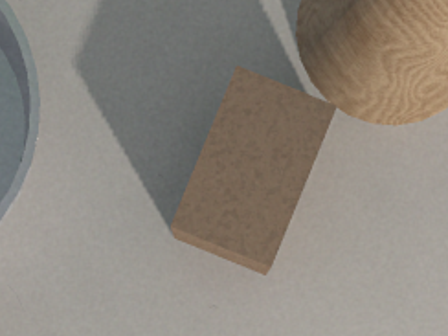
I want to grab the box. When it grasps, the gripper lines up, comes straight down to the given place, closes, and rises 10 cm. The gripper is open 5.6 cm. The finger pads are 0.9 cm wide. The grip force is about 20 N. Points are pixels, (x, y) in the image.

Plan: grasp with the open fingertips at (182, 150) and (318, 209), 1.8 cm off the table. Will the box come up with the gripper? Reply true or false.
true
